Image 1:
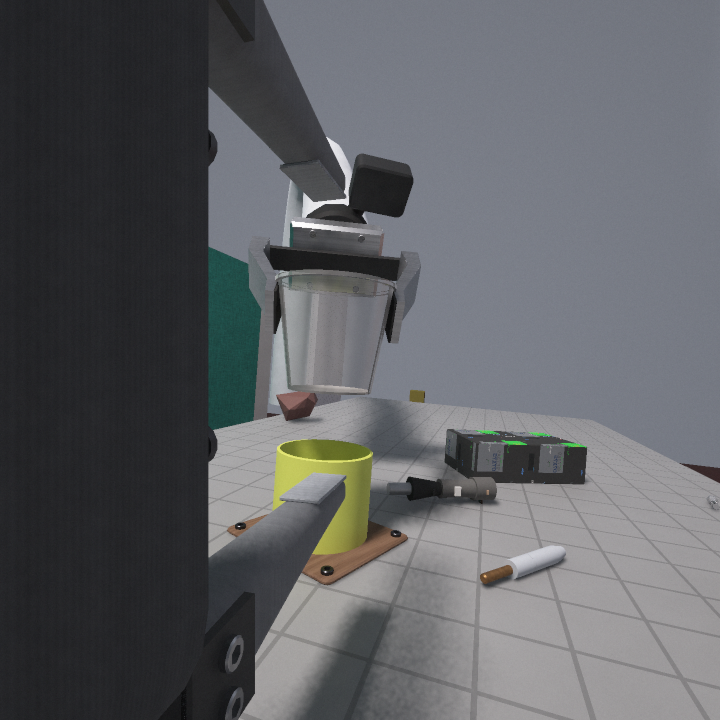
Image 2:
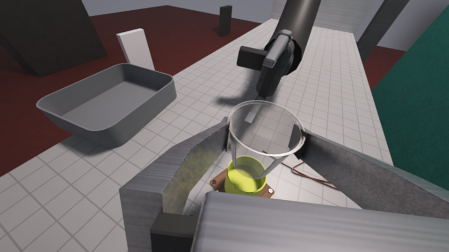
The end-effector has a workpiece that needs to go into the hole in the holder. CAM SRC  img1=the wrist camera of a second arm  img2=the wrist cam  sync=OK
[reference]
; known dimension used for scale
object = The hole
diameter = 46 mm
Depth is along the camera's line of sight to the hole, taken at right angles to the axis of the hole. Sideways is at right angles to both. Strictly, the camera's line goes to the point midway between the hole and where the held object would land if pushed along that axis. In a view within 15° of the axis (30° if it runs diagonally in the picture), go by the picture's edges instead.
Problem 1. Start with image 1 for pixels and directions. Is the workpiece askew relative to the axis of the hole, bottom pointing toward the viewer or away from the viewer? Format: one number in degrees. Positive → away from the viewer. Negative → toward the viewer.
0
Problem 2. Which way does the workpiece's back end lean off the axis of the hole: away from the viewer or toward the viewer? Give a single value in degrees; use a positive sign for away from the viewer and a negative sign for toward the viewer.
0
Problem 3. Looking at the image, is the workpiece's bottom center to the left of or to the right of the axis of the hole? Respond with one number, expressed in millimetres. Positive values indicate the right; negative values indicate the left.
0
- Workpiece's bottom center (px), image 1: (329, 390)
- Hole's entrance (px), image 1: (325, 449)
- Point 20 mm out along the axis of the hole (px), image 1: (328, 410)
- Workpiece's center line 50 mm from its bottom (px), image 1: (336, 293)
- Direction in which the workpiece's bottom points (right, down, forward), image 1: [-0.07, 1.00, 0.01]
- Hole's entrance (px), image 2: (246, 172)
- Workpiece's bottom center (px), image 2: (251, 159)
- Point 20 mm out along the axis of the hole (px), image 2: (250, 164)
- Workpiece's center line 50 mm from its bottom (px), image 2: (263, 127)
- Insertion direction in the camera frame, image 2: [-0.06, 0.69, 0.72]
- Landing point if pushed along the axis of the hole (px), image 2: (246, 172)
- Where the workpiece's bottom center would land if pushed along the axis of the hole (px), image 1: (325, 448)
